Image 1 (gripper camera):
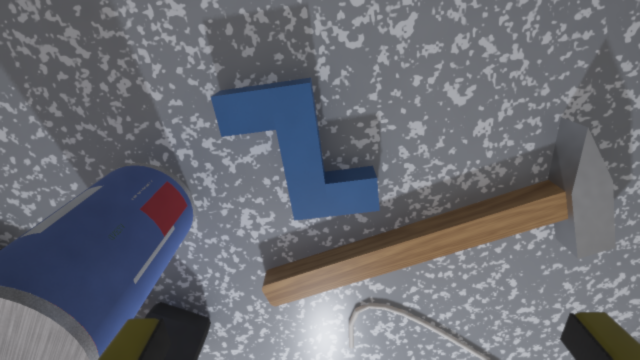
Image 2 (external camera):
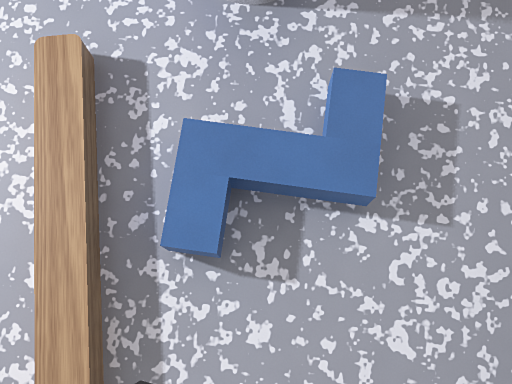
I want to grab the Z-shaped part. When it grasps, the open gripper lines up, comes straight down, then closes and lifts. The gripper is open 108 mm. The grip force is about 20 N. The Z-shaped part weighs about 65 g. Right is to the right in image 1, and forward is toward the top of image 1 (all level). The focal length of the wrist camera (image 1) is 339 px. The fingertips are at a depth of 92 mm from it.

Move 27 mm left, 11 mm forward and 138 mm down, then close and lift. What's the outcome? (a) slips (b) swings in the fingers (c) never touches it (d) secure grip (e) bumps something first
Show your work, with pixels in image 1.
Open fingertips: (211, 137) and (383, 133)
Their height above the table: 7 mm
Way in: clear.
The fingers overlap it by 13 mm from their tips.
Width at the pads: 24 mm
Once gripped, the pads press on it about 5° from head-on.
Weight: about 65 g
Center of mass: (302, 152), 13 mm horizontally from the middle of where it's gripped
The pads can hold that.
Answer: d

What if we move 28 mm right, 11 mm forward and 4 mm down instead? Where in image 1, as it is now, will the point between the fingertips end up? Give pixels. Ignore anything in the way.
(467, 287)

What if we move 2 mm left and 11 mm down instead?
(353, 298)
